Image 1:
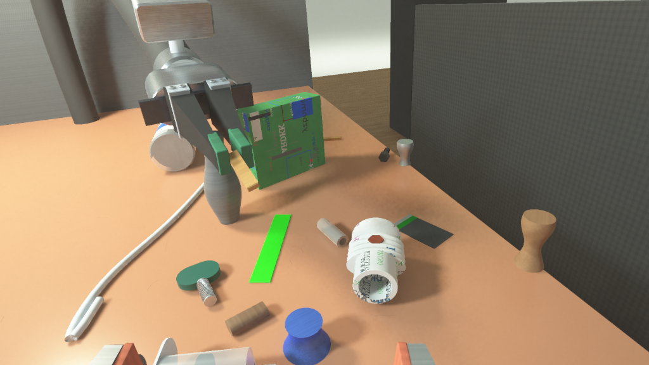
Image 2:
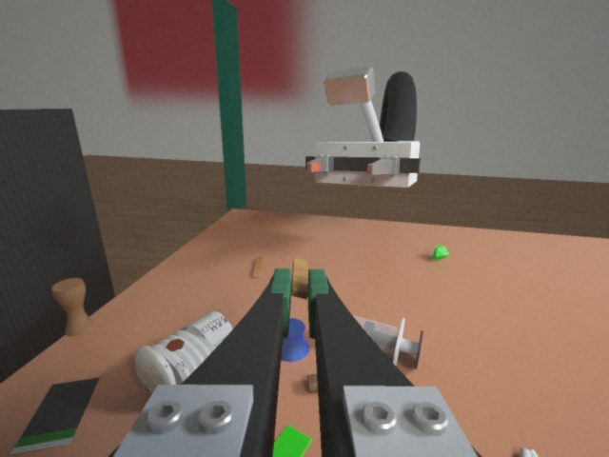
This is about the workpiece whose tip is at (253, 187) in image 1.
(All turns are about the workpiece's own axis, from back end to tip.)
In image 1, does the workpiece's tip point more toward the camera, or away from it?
toward

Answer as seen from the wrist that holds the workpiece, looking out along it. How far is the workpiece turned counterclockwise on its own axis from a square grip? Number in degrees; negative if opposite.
-15
